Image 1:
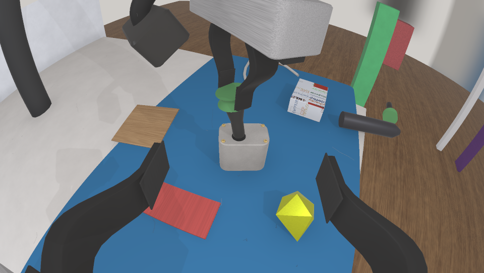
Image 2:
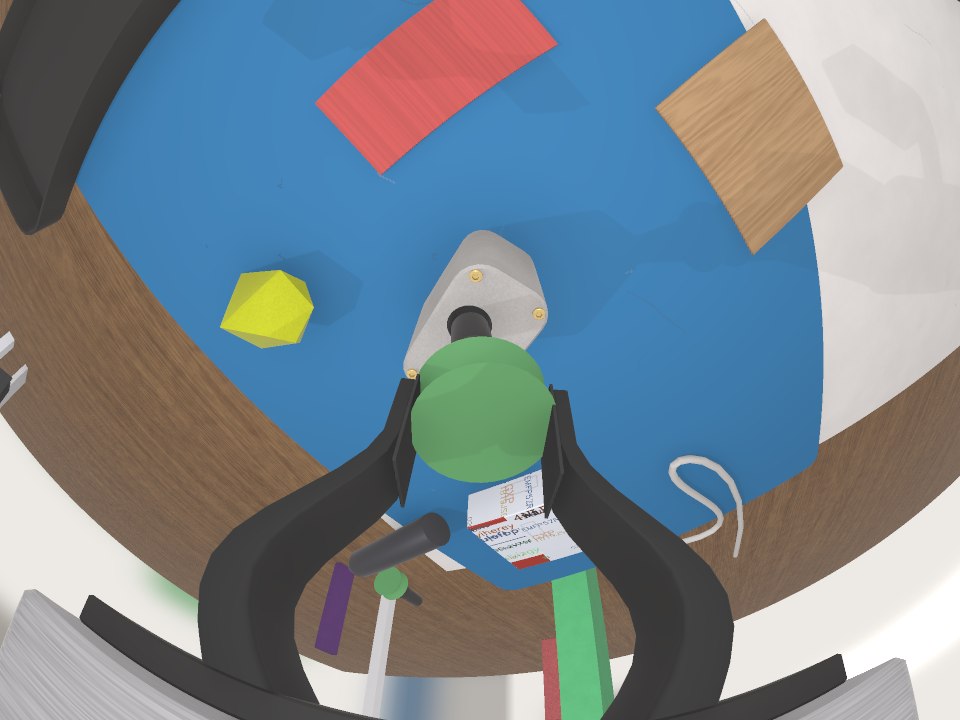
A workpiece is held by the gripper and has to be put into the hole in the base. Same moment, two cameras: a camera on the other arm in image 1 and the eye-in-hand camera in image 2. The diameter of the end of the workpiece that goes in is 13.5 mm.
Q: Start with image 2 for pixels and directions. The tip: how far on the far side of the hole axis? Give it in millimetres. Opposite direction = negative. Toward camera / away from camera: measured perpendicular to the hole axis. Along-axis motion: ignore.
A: 0
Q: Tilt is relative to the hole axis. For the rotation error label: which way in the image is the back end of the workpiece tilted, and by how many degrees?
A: Right, 5°
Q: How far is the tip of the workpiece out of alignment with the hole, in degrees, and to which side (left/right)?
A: 5 degrees, left
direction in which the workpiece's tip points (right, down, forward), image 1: [0.10, 0.71, 0.69]
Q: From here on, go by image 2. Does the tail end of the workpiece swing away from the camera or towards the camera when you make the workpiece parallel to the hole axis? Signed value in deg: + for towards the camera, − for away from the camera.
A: -7
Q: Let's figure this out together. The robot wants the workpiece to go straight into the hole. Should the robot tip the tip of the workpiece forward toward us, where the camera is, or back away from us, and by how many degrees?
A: Forward toward us, 7 degrees.
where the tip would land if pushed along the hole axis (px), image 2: (470, 326)
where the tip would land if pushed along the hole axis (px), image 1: (238, 135)
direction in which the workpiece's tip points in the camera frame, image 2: [-0.08, -0.45, 0.89]
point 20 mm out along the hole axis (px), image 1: (239, 122)
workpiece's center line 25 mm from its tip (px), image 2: (474, 362)
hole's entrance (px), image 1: (238, 136)
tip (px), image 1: (239, 134)
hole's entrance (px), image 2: (469, 325)
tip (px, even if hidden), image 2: (470, 329)
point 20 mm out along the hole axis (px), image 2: (466, 356)
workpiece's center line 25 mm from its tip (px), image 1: (236, 117)
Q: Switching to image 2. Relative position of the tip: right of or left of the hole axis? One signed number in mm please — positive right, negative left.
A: 0
